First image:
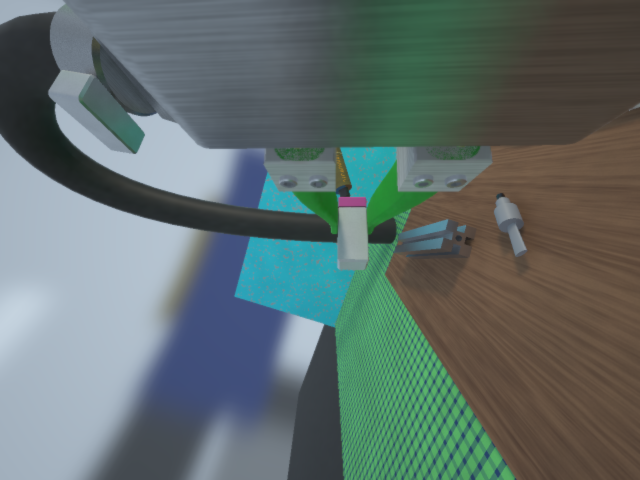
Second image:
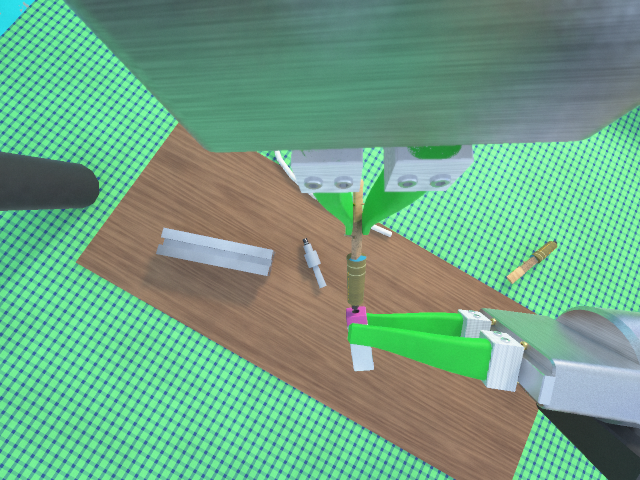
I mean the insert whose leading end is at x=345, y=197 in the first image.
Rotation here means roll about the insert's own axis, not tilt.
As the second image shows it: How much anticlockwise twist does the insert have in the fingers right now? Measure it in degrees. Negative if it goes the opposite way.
-25
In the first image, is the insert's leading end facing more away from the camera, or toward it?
Toward
